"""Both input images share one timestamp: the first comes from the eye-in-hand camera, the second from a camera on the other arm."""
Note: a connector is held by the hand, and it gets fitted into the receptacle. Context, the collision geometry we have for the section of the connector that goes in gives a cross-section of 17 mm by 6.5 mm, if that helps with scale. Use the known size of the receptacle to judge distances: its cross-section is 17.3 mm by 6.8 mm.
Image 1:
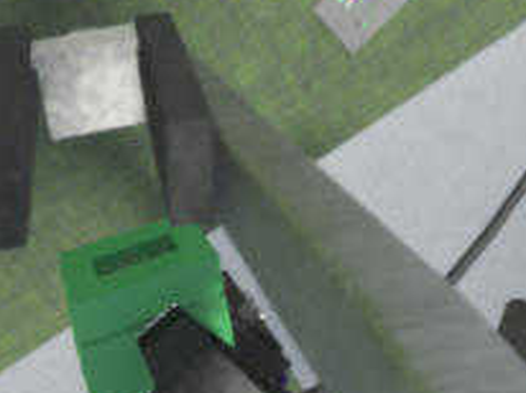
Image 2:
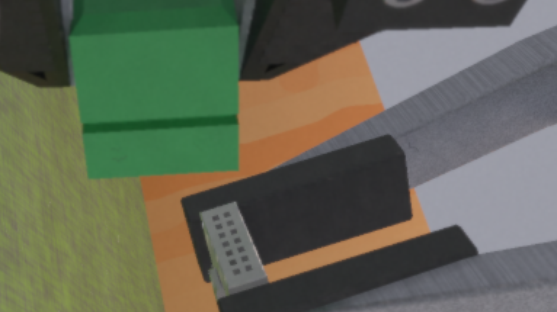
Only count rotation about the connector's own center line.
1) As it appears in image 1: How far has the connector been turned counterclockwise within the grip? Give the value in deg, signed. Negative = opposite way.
0
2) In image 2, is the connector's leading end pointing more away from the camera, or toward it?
toward
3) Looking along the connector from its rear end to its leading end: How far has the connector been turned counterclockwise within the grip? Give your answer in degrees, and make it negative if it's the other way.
0
